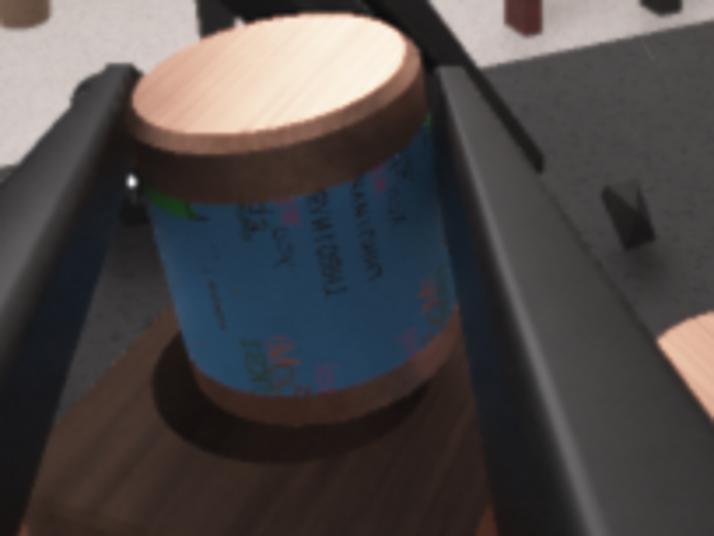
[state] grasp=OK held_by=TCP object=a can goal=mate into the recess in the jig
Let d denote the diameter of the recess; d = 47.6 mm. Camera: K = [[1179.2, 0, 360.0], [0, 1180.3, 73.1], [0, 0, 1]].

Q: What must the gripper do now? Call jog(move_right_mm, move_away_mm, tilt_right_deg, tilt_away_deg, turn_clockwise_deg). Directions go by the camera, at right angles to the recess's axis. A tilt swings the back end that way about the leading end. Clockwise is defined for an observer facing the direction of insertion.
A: jog(-6.4, -0.2, 7, 0, 0)
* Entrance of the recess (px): (292, 366)
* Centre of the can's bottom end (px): (328, 341)
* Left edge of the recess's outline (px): (151, 379)
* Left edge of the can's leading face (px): (207, 365)
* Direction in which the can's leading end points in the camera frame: [0.17, 0.90, 0.40]
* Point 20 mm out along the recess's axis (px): (283, 265)
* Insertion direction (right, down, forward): [0.05, 0.92, 0.40]
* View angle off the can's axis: 54.4°
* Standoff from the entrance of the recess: 4.2 mm
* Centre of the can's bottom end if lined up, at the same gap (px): (290, 345)
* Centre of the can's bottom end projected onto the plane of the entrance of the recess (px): (330, 361)
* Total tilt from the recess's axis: 6.8°
